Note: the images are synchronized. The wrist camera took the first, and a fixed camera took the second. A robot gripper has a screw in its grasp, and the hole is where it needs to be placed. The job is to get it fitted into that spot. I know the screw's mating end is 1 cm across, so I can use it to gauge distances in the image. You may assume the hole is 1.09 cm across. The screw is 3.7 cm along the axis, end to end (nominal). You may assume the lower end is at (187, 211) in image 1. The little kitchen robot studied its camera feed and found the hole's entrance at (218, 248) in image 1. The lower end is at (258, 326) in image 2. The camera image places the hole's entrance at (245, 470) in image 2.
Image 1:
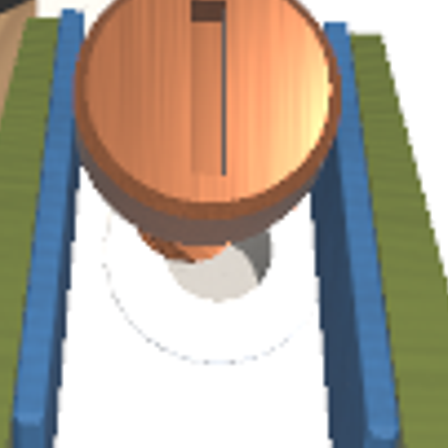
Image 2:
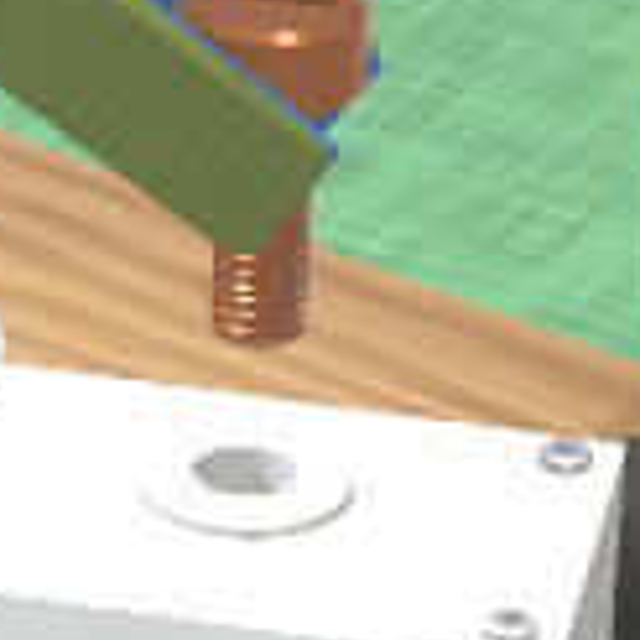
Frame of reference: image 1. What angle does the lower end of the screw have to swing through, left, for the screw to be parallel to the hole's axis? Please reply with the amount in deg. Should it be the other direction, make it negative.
0.0
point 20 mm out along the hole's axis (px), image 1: (231, 199)
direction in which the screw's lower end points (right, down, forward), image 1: [-0.05, 0.33, 0.94]
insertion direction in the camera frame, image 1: [-0.05, 0.33, 0.94]
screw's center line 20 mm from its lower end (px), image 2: (265, 151)
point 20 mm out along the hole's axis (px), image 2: (252, 298)
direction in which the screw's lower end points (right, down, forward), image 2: [0.00, 0.88, 0.48]
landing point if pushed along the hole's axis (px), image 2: (252, 454)
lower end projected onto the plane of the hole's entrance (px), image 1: (181, 247)

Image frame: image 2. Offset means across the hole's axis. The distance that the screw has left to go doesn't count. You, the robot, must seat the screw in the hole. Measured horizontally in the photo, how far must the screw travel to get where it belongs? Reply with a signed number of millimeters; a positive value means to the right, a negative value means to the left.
-1 mm

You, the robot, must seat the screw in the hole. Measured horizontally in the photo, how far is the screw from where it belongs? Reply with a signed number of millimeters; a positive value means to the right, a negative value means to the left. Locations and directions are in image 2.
+1 mm
